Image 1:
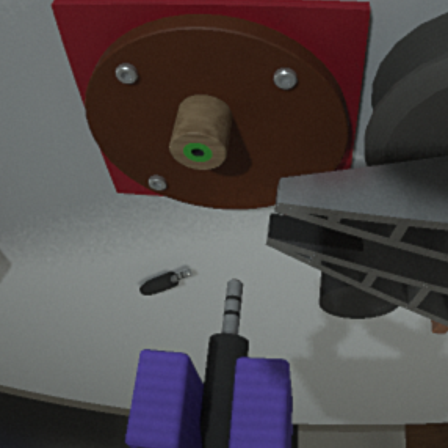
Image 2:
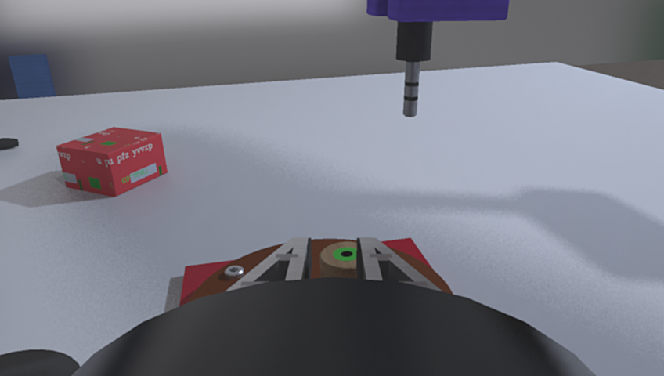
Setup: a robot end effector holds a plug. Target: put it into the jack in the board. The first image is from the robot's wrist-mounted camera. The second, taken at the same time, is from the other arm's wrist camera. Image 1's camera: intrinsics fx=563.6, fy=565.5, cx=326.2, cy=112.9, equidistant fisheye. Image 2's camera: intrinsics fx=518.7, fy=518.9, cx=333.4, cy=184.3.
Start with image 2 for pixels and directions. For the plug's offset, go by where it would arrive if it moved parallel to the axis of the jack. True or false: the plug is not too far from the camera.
True
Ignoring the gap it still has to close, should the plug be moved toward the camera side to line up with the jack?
No
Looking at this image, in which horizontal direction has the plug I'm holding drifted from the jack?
To the right.
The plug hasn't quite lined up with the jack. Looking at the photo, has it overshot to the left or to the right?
It has overshot to the right.
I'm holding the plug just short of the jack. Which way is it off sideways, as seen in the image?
Right.
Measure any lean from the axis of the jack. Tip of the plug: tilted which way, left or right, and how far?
2° to the left
